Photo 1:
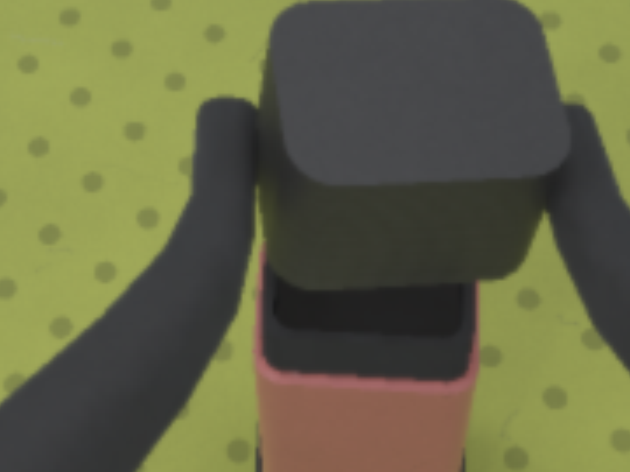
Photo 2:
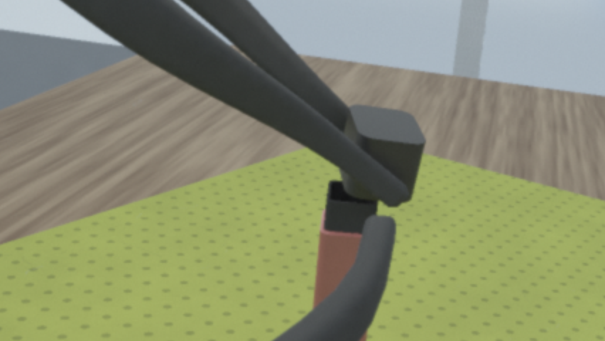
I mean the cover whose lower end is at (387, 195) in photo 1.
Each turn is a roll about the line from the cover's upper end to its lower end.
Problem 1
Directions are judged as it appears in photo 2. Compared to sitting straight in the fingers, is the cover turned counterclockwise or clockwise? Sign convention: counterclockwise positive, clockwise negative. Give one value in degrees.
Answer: +7
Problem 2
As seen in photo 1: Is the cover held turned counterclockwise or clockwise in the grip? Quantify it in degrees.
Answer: counterclockwise, 7°
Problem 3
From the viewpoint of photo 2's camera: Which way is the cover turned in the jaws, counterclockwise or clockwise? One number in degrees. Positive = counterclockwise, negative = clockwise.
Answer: +7
